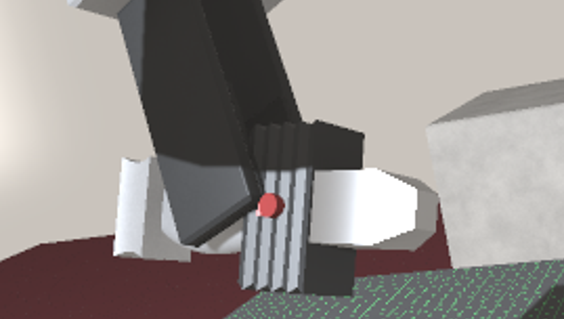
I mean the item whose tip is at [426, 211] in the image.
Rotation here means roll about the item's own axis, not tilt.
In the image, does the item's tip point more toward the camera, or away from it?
Toward
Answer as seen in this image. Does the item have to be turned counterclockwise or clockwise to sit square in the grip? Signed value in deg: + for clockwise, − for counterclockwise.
-2
